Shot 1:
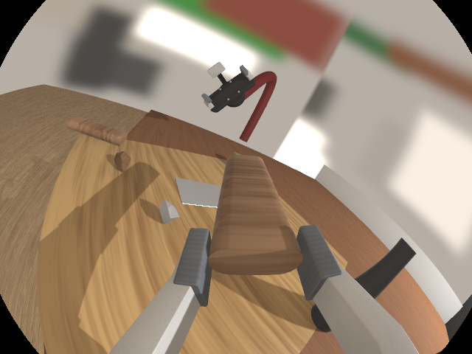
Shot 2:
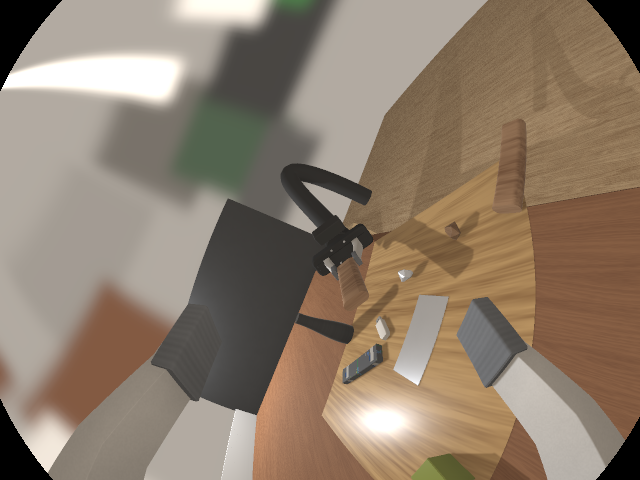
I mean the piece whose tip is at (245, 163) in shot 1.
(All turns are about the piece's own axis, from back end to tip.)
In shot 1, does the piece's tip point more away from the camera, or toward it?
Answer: away
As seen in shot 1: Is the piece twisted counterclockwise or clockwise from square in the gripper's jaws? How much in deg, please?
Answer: clockwise, 5 degrees
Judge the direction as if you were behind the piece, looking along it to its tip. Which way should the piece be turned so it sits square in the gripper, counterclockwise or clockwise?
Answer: counterclockwise
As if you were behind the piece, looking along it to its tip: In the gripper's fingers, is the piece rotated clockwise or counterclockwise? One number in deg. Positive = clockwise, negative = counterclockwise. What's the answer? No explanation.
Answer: 5
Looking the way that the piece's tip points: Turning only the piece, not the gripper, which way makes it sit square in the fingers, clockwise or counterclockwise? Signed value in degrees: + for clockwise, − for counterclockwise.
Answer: -5
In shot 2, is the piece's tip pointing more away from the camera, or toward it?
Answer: toward
